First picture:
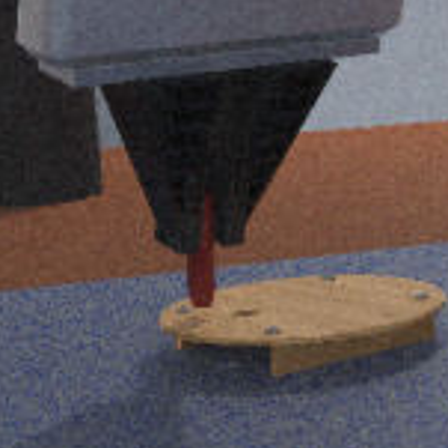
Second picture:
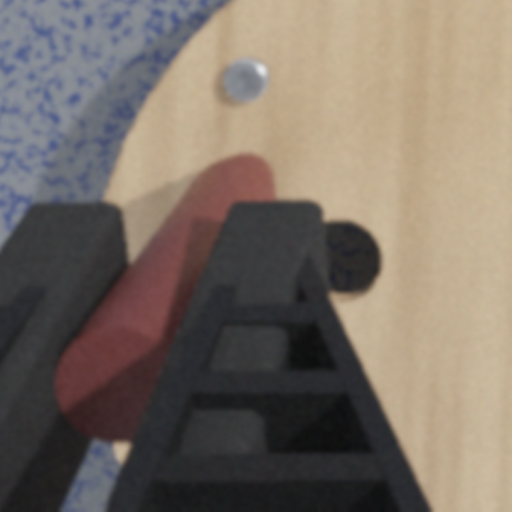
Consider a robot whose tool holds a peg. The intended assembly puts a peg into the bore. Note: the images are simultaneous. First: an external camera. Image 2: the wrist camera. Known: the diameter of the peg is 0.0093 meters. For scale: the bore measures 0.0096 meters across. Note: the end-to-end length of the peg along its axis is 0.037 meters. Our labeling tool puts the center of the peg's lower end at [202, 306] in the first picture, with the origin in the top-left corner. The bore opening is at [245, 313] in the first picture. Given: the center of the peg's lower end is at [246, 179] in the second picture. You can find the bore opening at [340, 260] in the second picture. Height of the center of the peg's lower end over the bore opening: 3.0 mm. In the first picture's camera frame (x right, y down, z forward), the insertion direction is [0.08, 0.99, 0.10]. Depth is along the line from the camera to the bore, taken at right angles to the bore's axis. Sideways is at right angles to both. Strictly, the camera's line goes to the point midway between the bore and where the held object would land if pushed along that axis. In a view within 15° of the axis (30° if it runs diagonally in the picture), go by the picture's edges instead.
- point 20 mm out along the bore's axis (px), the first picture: [240, 252]
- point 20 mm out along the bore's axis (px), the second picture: [296, 356]
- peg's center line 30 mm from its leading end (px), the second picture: [151, 331]
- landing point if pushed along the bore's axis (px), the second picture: [254, 169]
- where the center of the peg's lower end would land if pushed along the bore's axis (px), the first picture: [203, 315]
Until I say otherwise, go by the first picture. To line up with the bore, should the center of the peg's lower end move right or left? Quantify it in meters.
right, 0.0138 m
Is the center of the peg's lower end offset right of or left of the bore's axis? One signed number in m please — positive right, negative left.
-0.0138
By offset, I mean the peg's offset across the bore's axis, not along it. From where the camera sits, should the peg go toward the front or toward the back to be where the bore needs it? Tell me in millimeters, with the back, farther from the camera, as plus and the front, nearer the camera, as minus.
-3.0 mm
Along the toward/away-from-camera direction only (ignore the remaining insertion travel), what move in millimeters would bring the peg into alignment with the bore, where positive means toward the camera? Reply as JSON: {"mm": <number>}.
{"mm": 3.0}
